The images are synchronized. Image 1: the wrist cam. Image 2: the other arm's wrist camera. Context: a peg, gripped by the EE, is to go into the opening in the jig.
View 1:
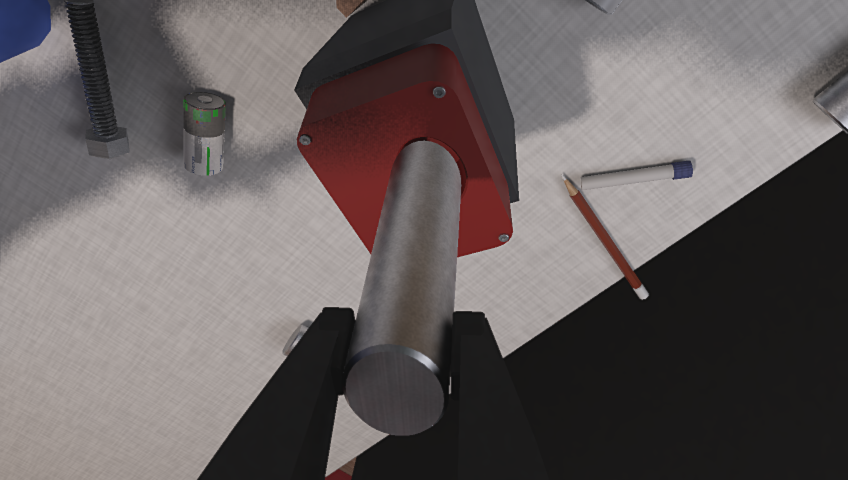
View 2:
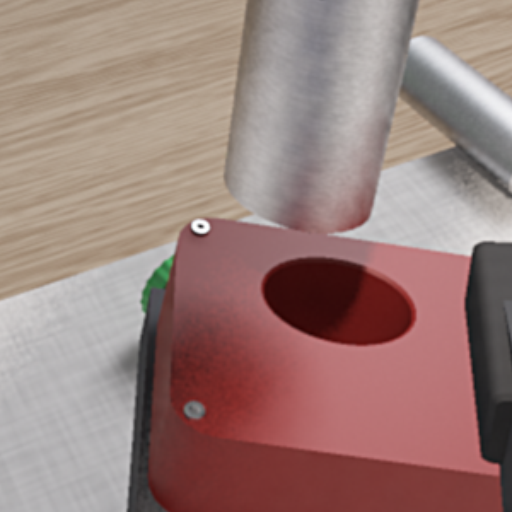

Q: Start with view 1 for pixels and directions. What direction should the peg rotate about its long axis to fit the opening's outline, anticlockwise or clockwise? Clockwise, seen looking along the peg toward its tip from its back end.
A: anticlockwise
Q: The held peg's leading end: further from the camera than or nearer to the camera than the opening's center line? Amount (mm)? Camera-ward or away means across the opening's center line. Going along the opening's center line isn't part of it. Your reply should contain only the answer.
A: 17 mm nearer
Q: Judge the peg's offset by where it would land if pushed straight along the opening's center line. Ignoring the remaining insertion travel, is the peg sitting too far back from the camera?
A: No.
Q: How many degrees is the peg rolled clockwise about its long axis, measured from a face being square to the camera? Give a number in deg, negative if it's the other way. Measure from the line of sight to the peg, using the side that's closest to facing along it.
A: -8
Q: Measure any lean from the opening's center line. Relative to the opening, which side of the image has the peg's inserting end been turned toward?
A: Right
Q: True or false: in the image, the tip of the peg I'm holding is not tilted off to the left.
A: True
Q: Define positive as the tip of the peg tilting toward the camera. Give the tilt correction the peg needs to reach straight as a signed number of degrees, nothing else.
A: 5
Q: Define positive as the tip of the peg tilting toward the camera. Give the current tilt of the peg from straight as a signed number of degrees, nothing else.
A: -5
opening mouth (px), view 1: (432, 174)
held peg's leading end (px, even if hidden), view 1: (425, 182)
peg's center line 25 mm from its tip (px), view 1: (419, 226)
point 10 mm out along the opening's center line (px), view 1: (431, 189)
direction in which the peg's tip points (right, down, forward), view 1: [0.08, -0.64, 0.77]
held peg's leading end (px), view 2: (297, 194)
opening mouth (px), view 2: (339, 300)
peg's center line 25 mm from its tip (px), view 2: (311, 110)
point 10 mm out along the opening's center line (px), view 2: (349, 270)
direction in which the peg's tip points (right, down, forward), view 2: [-0.08, 0.79, 0.60]
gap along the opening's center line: 27 mm
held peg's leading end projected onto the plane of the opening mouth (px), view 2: (272, 275)
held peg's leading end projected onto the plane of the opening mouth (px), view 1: (428, 140)
